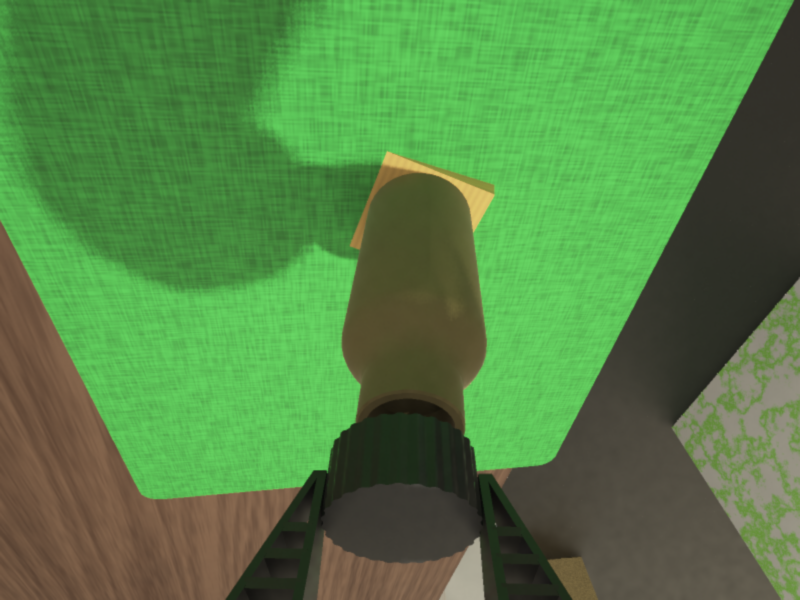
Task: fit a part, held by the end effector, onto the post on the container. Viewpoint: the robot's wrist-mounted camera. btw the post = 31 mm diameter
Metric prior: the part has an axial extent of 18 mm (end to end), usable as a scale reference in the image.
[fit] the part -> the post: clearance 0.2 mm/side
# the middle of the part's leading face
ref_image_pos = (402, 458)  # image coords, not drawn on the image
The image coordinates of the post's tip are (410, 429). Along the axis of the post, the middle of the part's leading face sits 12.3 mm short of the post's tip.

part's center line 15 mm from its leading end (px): (401, 515)
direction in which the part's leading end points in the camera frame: [0.02, -0.63, 0.78]
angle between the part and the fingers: 0°
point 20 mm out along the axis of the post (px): (407, 494)
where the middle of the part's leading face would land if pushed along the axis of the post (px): (404, 420)
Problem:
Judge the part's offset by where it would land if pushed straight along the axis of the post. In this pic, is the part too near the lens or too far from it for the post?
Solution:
Too near
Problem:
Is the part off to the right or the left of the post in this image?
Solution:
The left
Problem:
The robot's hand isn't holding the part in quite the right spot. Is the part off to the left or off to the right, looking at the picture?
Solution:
It's off to the left.
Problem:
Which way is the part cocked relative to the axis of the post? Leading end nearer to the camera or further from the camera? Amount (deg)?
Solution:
nearer, 1°
